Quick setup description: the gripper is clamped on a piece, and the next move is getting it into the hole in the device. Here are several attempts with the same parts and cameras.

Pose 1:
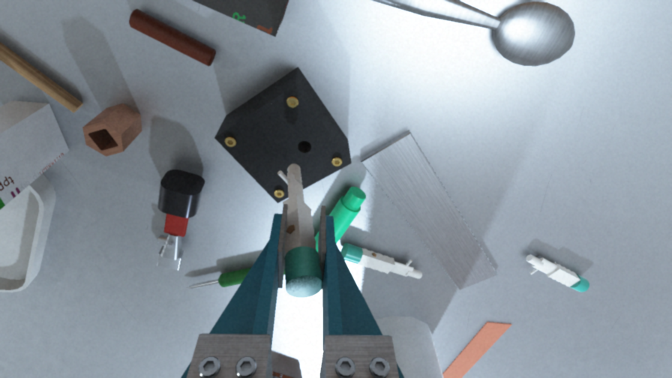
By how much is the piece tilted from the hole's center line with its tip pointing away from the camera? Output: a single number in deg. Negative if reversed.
-1
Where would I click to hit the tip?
(293, 167)
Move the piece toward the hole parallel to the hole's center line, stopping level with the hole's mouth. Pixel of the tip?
(295, 155)

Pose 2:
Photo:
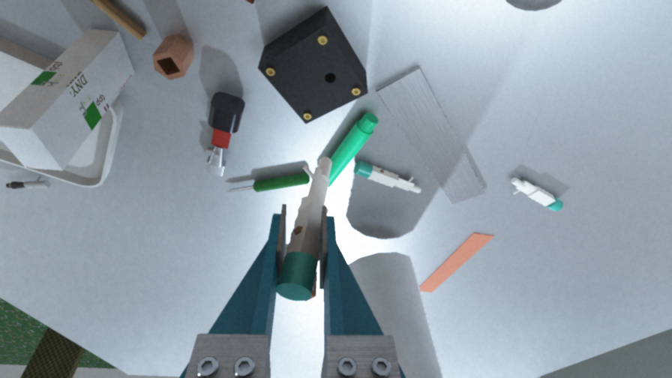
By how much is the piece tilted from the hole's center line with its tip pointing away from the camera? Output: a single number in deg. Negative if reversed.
4
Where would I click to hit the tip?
(326, 160)
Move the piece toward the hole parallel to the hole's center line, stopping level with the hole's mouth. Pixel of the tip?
(329, 78)

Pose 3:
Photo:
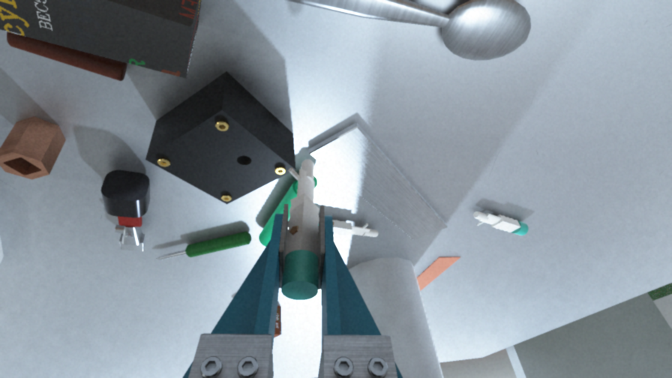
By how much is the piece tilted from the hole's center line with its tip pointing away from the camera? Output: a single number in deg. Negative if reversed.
11
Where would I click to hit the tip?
(308, 163)
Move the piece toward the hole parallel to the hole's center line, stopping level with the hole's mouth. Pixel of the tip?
(307, 155)

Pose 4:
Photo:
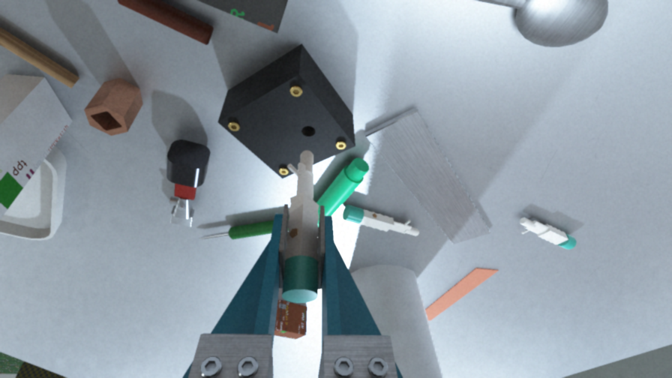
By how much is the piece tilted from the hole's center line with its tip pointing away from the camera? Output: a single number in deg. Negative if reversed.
0
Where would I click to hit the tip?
(307, 154)
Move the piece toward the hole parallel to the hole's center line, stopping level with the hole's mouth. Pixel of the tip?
(308, 131)

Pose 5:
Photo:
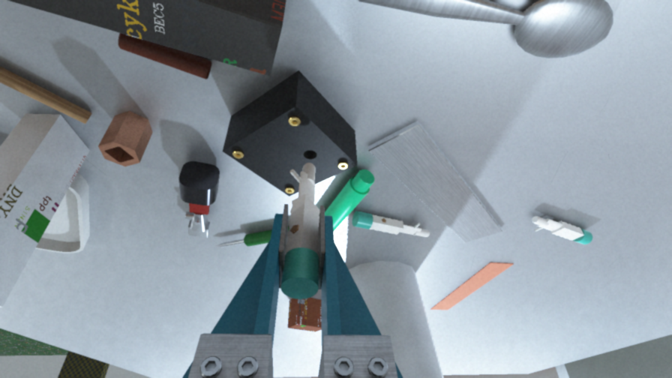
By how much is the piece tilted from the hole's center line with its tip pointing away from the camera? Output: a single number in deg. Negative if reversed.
14
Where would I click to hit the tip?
(309, 166)
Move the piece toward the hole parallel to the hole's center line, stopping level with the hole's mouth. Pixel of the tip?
(309, 151)

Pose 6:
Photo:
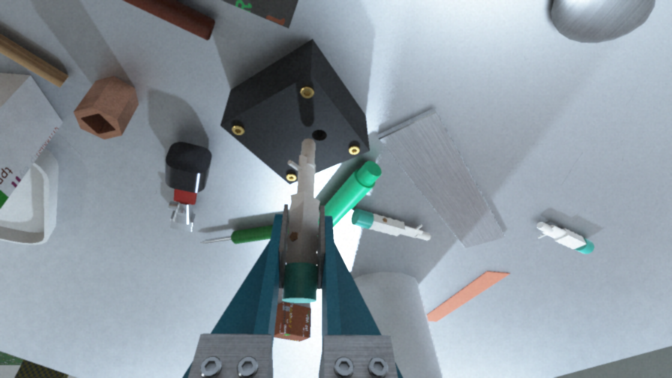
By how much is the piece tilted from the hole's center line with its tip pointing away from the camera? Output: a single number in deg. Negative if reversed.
-11
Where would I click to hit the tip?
(308, 141)
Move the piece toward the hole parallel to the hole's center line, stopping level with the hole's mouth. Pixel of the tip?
(309, 134)

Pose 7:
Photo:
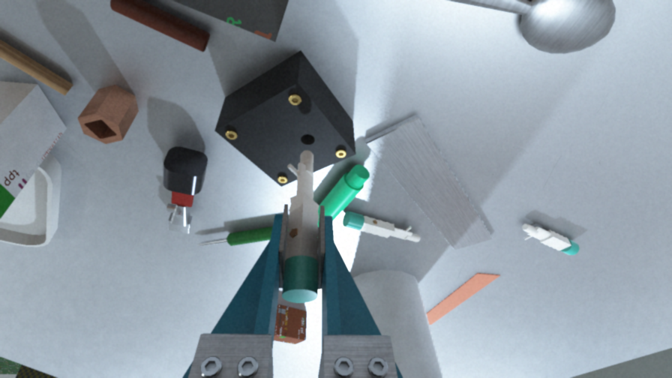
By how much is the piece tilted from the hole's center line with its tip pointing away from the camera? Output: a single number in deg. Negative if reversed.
0
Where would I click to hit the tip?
(307, 154)
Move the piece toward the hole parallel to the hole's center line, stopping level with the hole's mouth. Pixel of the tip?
(307, 139)

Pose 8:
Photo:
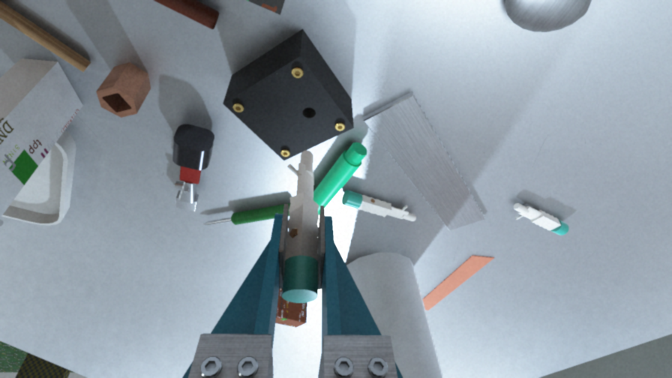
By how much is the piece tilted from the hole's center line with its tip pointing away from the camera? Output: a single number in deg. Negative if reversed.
0
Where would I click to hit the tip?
(307, 154)
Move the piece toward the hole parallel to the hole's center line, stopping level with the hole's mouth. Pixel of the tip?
(309, 113)
